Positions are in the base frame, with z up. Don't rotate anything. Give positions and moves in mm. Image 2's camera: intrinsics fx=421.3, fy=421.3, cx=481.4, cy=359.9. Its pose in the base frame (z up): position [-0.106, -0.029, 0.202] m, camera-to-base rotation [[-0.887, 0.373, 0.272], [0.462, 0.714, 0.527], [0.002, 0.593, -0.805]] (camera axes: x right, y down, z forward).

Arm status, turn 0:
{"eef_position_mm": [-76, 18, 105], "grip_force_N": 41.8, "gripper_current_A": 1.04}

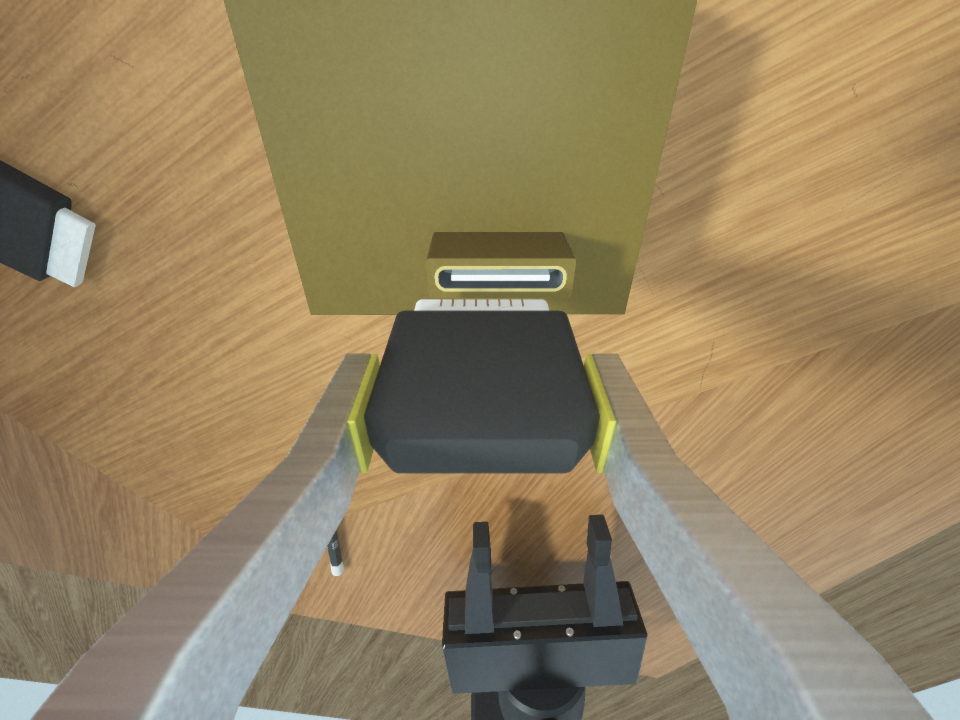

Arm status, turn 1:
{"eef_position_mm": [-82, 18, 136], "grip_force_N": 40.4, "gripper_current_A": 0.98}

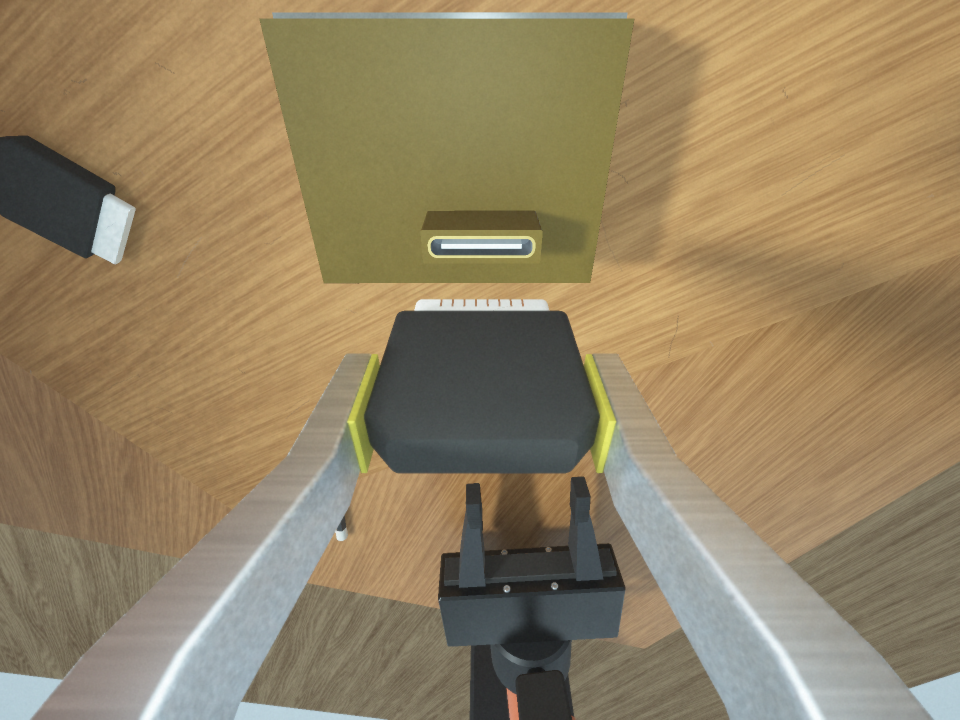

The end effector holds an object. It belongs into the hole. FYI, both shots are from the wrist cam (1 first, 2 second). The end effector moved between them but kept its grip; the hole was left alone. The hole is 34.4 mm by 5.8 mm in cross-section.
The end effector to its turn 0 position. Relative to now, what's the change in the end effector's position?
[6, 0, -31]
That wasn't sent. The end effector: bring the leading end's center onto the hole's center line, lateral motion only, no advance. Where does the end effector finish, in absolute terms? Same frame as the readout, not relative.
[-82, 18, 136]
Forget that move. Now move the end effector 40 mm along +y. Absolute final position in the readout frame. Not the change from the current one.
[-82, 58, 136]
